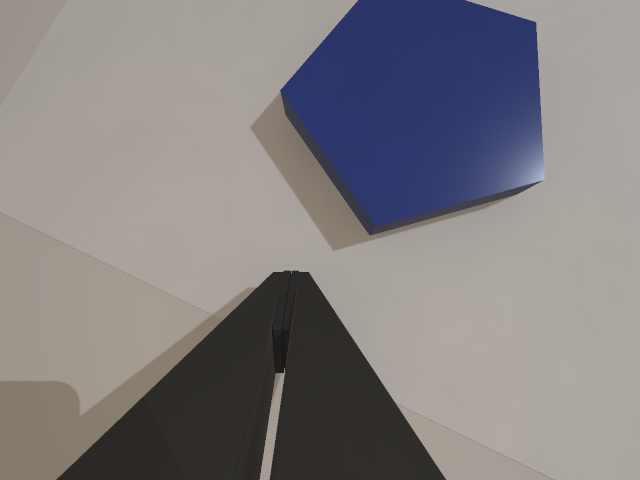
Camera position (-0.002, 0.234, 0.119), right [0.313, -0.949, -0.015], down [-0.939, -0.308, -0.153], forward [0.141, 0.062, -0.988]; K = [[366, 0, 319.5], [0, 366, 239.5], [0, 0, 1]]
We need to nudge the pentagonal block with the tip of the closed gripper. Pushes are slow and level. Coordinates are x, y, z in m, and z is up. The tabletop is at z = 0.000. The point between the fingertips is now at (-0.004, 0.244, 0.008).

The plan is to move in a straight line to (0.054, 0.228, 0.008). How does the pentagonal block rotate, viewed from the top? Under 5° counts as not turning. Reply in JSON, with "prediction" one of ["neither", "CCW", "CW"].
{"prediction": "neither"}
